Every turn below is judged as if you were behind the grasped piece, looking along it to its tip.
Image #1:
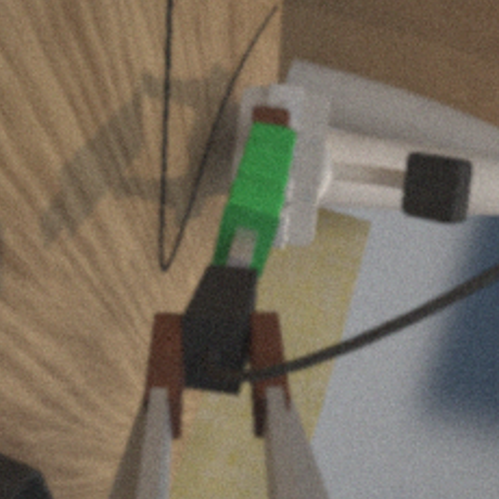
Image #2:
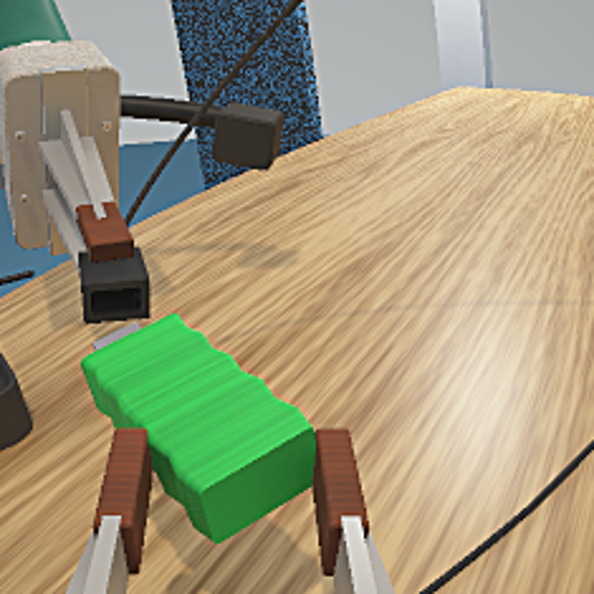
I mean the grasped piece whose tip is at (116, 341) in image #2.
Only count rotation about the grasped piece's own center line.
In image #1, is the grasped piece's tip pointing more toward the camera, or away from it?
Toward

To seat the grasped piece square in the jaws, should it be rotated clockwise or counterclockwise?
Clockwise
